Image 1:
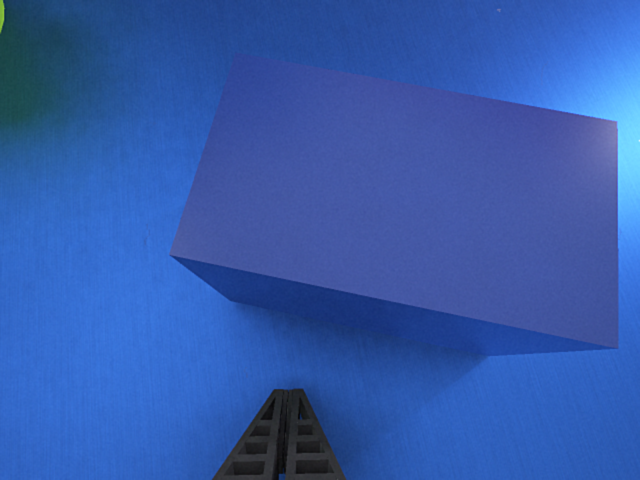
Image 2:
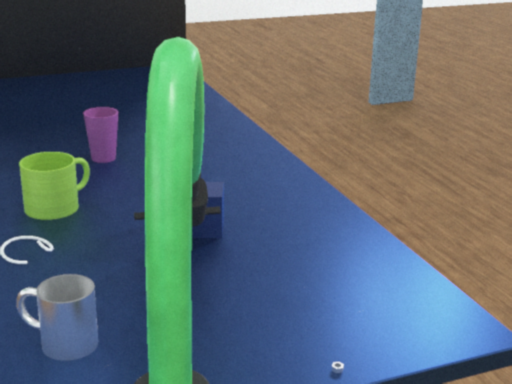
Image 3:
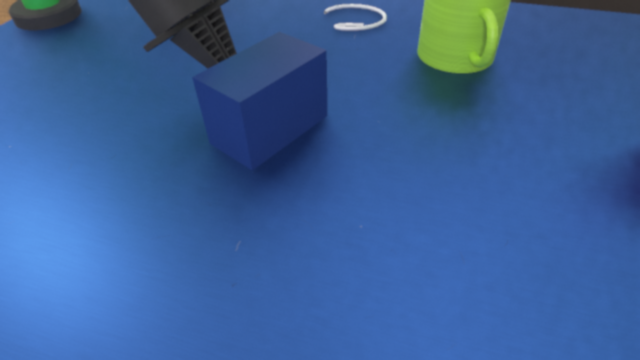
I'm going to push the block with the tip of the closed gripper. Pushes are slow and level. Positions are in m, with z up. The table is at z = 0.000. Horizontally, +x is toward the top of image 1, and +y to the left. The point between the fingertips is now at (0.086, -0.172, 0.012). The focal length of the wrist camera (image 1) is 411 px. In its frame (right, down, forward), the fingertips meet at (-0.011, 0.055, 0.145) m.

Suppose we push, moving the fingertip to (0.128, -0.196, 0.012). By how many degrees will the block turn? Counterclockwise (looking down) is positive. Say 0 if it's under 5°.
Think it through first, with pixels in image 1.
The push goes from (288, 396) to (355, 278).
In image 1, it goes mostly up.
The center of mass is at (383, 229). Projected to the push's height, it's at (373, 249).
The push's line passes through the center of mass.
Pushing up, through the center of mass, slides it with almost no turn.
Answer: 0

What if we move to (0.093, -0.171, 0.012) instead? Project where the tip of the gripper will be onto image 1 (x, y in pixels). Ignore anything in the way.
(286, 376)
